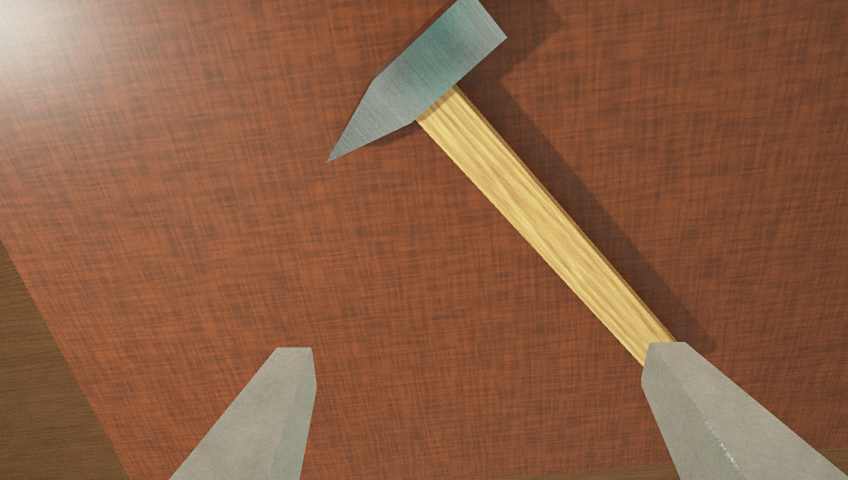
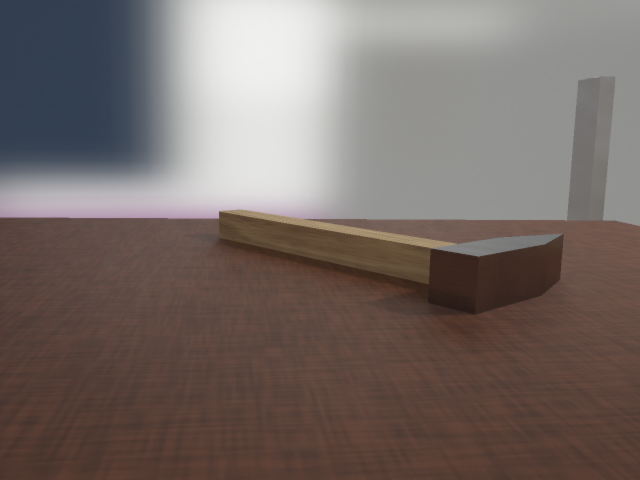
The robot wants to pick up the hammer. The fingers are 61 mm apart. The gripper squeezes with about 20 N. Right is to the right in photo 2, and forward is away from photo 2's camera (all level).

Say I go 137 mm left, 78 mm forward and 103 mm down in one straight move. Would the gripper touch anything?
No.
